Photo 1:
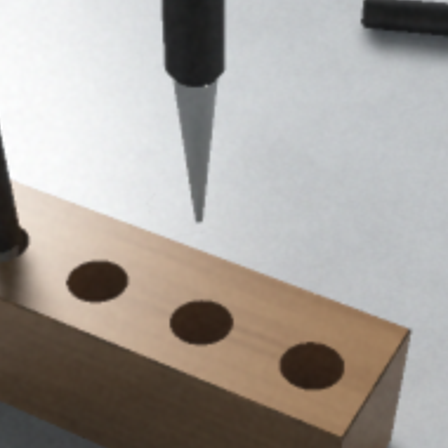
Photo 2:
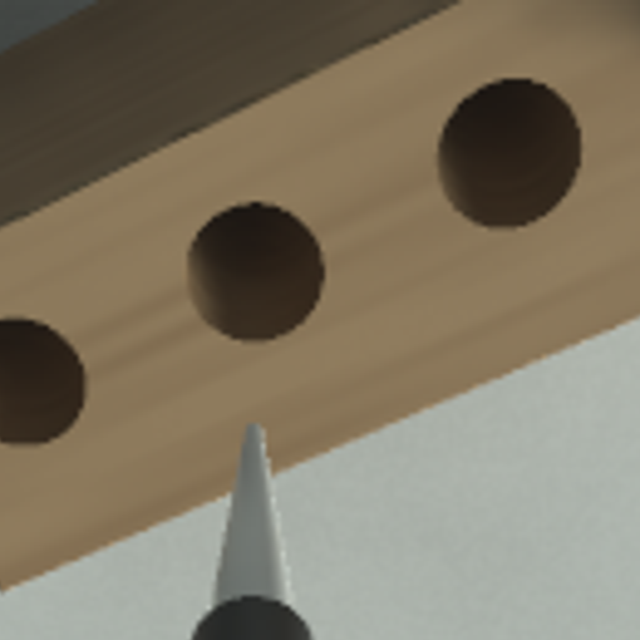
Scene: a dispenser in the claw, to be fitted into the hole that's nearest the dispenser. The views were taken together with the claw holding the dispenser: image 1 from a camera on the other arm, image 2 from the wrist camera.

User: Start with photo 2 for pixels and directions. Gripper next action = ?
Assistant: It's lined up and straight, so guide it straight in.
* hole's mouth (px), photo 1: (201, 322)
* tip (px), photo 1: (199, 220)
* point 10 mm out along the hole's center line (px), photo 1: (199, 271)
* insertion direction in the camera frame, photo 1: [-0.02, 0.60, 0.80]
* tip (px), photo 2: (253, 430)
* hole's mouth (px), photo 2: (254, 274)
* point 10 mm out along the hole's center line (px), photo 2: (255, 352)
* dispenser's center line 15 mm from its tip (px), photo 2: (252, 570)
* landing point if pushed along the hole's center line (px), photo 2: (253, 274)
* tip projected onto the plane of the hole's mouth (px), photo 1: (202, 322)
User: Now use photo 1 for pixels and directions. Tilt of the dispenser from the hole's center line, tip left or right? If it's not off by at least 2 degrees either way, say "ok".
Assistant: ok
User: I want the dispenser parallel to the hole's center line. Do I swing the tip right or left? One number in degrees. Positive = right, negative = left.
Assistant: 0
